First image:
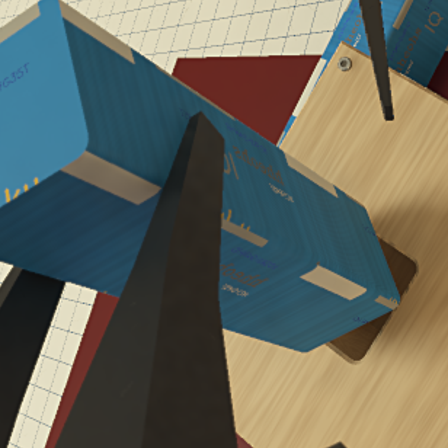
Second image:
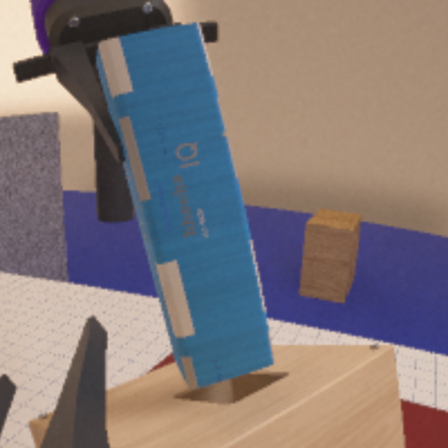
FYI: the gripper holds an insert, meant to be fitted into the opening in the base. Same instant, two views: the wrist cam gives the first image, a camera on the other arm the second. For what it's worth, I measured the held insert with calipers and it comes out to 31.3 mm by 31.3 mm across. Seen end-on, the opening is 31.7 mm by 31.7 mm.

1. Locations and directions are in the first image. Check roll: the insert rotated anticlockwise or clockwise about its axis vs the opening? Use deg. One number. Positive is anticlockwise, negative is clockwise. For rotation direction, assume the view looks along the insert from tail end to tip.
-31
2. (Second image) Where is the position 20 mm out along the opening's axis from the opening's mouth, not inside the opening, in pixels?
[219, 333]
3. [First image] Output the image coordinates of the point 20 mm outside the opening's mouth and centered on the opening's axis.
[311, 279]
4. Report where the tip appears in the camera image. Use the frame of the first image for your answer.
[331, 277]
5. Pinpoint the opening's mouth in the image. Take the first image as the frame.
[343, 282]
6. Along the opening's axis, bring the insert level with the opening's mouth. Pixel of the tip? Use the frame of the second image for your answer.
[227, 386]
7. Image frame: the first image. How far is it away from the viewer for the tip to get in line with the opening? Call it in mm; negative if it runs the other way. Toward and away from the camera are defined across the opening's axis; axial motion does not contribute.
+1
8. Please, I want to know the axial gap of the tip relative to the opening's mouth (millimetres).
10 mm
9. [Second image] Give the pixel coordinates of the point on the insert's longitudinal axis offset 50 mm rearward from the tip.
[191, 227]
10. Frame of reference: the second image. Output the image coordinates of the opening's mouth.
[230, 385]
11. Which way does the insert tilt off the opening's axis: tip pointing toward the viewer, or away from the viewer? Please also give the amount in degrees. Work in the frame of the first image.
toward, 4°
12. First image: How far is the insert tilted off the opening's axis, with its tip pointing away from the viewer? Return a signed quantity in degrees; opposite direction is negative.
-4
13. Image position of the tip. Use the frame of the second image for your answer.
[222, 361]
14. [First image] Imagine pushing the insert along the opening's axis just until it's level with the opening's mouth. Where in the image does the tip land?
[346, 278]
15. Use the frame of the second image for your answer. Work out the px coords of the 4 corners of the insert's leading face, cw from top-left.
[173, 359], [249, 337], [277, 364], [190, 390]
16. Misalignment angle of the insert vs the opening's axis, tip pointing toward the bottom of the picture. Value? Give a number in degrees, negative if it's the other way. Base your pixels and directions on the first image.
+10
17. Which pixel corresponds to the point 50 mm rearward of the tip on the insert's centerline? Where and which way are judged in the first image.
[226, 227]
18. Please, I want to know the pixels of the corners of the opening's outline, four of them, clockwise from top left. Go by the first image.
[329, 204], [419, 265], [357, 365], [272, 299]
